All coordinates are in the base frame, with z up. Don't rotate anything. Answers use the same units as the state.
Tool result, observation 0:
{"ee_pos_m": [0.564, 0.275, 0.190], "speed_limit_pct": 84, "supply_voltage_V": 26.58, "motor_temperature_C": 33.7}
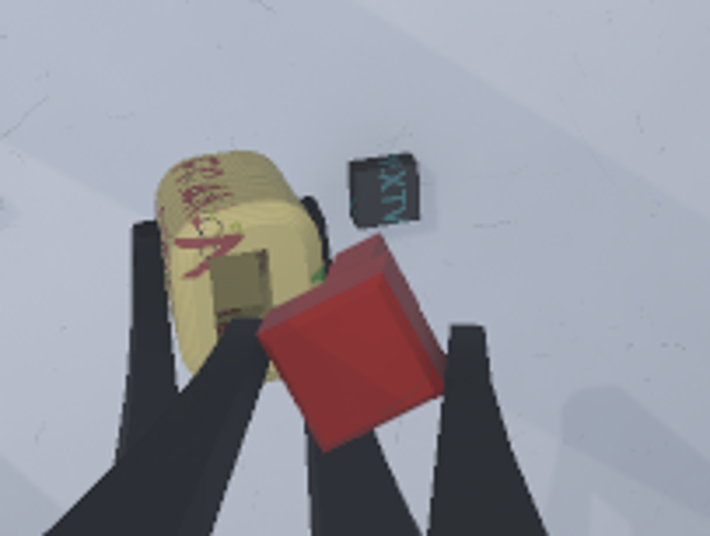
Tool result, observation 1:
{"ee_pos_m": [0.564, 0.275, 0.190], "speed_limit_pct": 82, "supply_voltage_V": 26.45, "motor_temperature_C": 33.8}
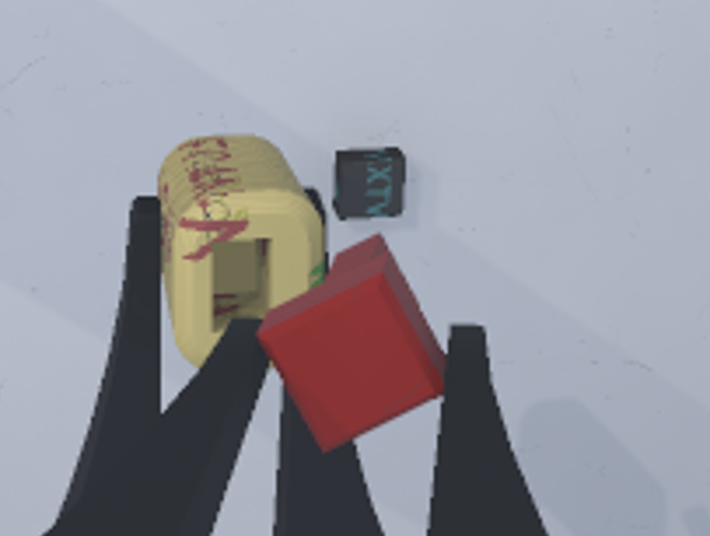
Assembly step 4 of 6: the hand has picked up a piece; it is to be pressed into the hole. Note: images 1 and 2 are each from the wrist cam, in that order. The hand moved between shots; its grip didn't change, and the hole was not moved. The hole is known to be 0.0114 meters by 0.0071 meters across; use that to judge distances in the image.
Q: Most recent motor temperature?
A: 33.8 C
